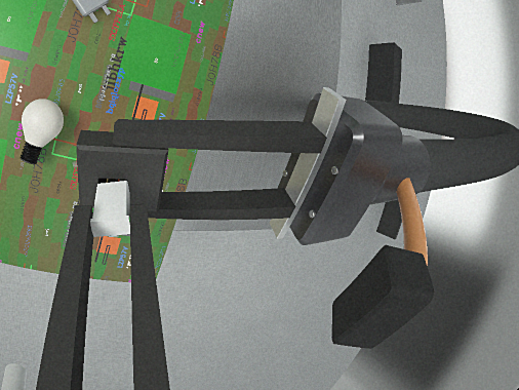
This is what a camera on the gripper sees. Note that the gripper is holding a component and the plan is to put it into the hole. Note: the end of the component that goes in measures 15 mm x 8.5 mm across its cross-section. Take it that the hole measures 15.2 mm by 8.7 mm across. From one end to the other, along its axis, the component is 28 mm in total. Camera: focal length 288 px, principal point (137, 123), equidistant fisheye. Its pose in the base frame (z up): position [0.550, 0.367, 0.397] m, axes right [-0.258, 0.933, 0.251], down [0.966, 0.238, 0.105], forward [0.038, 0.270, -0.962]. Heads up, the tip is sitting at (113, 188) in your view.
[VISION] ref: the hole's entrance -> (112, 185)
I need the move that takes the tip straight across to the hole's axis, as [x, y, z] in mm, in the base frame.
[1.6, -0.3, -0.8]

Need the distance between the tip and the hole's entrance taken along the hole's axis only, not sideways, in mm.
4.5

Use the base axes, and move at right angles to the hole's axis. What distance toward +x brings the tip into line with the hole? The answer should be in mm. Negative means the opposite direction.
+1.6

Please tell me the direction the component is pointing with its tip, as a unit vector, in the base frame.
[-0.35, 0.13, -0.93]

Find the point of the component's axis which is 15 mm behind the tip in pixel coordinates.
(112, 208)

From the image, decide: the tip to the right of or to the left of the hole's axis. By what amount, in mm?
0.7 mm right

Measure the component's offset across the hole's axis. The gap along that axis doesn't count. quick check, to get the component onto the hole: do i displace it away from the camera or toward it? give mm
away from the camera, 1.6 mm

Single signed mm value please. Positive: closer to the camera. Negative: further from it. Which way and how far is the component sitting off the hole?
1.6

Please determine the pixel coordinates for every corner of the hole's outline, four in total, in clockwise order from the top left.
(97, 177), (127, 179), (127, 192), (97, 190)

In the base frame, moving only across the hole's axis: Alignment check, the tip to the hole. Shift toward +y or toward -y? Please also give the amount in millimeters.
0.3 mm -y

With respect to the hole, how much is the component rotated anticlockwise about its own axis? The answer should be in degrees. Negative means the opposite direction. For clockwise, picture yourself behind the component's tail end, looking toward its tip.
+11

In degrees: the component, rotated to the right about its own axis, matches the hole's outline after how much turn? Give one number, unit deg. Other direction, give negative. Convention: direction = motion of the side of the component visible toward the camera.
+11

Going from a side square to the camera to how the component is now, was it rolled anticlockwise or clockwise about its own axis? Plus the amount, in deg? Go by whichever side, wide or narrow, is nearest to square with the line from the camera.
13° anticlockwise
